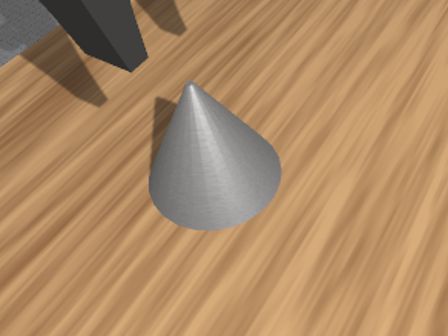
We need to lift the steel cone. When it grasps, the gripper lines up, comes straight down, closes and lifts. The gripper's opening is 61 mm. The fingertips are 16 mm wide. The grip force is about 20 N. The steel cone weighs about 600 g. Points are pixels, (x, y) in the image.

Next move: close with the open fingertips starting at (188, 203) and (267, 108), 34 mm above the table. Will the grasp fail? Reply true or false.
true
